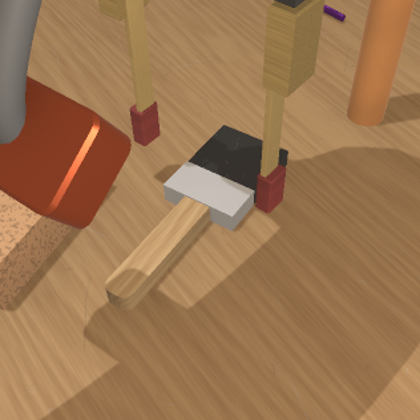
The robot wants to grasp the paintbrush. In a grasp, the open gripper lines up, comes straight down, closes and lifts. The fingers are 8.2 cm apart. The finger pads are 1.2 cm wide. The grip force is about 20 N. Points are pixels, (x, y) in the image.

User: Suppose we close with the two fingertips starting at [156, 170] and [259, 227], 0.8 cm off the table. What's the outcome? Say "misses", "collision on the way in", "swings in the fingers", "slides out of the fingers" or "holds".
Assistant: holds
